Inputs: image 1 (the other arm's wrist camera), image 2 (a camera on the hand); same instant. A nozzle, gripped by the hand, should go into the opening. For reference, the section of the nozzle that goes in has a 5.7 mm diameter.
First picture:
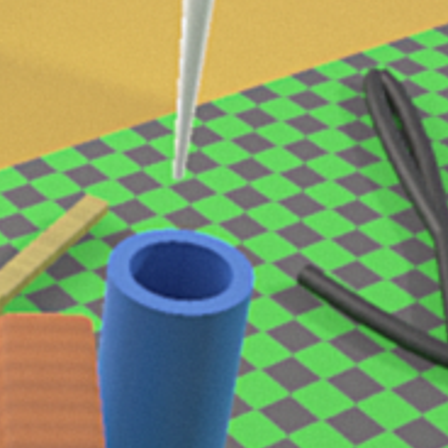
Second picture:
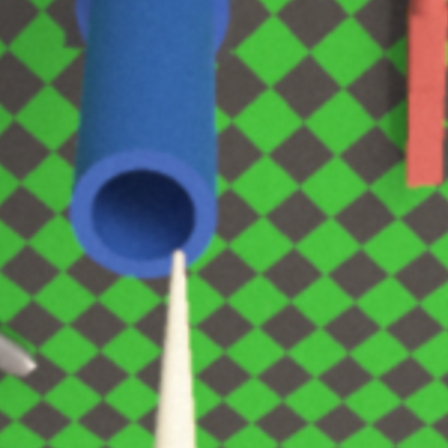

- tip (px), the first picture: (178, 177)
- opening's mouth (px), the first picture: (180, 270)
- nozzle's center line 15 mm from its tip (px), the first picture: (191, 68)
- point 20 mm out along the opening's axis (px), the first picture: (200, 130)
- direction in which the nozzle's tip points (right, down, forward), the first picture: [-0.01, 0.81, 0.59]
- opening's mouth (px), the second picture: (143, 216)
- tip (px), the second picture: (178, 255)
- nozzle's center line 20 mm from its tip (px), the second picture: (176, 365)
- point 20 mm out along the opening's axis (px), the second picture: (138, 319)
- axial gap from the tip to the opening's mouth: 10.6 mm
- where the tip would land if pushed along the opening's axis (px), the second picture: (179, 203)
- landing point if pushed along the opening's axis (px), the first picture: (168, 248)
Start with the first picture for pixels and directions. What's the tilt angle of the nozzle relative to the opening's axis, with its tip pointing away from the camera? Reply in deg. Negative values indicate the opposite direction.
0
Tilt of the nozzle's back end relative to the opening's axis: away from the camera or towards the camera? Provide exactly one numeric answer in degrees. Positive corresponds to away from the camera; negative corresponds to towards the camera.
0
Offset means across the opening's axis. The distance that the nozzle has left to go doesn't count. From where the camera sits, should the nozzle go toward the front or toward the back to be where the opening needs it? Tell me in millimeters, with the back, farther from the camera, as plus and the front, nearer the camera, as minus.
-4.4 mm
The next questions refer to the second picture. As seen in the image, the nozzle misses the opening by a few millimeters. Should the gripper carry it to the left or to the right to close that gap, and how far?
To the left, 4.3 mm
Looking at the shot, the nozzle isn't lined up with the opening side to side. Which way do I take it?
Left
